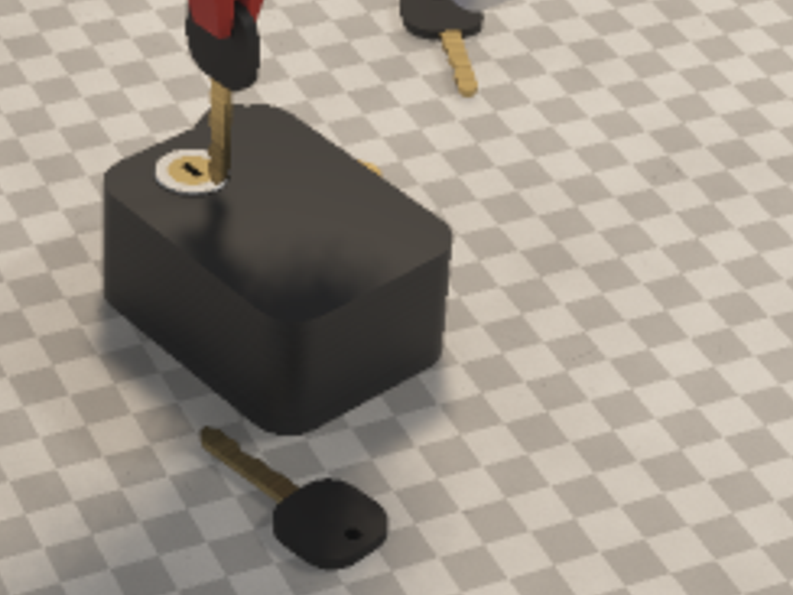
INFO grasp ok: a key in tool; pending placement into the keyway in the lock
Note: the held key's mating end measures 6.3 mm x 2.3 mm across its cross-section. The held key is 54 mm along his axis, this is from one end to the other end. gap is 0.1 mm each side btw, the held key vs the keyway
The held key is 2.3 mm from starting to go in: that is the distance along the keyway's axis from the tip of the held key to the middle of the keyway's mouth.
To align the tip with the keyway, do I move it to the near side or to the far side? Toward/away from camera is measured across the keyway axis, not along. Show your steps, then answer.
Tip at [217, 182], keyway at [192, 170]
Gap along the axis ≈ 2.3 mm
Pushed straight in, it lands at [217, 189]
Its miss has a component of 18.8 px to the near side
Scale that way ≈ 2.41 px/mm
Offset = 18.8 / 2.41 = 7.8 mm
Answer: Far side

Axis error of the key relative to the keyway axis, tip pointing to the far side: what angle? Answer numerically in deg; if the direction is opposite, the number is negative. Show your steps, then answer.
Tip at [217, 182]
30 mm back along its center line: [221, 81]
If it were straight, that would be at [221, 81]
The difference has a component of 0.0 px to the far side
At about 2.36 px/mm, that's 0.0 / 2.36 = 0.0 mm
Its back end leans asin(0.0 / 30) = 0° that way
Answer: 0

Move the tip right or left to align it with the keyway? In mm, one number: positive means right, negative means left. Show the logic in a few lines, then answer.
Tip at [217, 182], keyway at [192, 170]
Gap along the axis ≈ 2.3 mm
Pushed straight in, it lands at [217, 189]
Its miss has a component of 25.7 px right
Scale that way ≈ 4.06 px/mm
Offset = 25.7 / 4.06 = 6.3 mm
Answer: -6.3

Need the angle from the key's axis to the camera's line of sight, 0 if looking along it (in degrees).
54°

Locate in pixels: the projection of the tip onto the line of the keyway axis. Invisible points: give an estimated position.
[192, 162]
